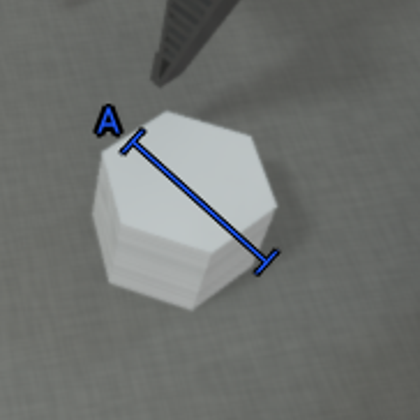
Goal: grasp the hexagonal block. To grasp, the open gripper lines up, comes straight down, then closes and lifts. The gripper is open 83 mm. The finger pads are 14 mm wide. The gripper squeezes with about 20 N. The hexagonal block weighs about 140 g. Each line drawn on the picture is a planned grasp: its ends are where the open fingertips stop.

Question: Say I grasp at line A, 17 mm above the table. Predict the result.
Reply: It's held firmly, and lifts cleanly.
